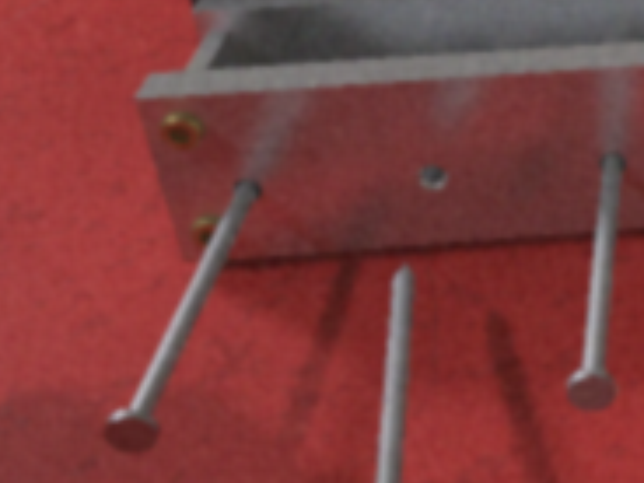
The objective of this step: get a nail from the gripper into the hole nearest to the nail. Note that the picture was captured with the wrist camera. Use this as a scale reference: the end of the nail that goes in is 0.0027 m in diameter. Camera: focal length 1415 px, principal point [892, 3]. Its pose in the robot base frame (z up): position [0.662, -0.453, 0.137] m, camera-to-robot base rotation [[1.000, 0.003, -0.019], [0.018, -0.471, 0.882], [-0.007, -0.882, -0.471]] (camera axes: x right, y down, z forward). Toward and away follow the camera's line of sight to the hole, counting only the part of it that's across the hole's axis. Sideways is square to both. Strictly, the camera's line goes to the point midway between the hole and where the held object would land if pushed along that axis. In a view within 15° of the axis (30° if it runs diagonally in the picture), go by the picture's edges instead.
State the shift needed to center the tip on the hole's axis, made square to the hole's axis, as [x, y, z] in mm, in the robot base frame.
[1.4, 0.2, 3.2]
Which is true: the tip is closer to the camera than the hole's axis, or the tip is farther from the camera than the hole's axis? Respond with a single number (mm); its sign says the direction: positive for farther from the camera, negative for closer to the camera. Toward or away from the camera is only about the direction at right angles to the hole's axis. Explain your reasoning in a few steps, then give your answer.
Tip at [405, 265], hole at [432, 176]
Gap along the axis ≈ 17.0 mm
Pushed straight in, it lands at [426, 194]
Its miss has a component of 19.0 px farther from the camera
Scale that way ≈ 5.47 px/mm
Offset = 19.0 / 5.47 = 3.5 mm
=> 3.5
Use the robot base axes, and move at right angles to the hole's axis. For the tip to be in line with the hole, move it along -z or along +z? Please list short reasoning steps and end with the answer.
Move right ≈ 0.2 mm, along [0.92, 0.13, -0.37]
Move farther from the camera ≈ -3.5 mm, along [-0.36, -0.05, -0.93]
z: 0.2 × -0.37 + -3.5 × -0.93 = 3.2 mm
=> +z
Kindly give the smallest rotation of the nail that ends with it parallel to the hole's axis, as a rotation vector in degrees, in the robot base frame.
[8, 1, -9]
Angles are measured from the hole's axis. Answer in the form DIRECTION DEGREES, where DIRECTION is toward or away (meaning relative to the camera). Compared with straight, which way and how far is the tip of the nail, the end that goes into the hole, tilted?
away 11
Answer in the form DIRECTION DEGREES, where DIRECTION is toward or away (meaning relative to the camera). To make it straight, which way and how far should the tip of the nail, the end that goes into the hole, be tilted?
toward 11
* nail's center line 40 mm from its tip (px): [392, 435]
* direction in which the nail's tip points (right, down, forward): [-0.27, -0.32, 0.91]
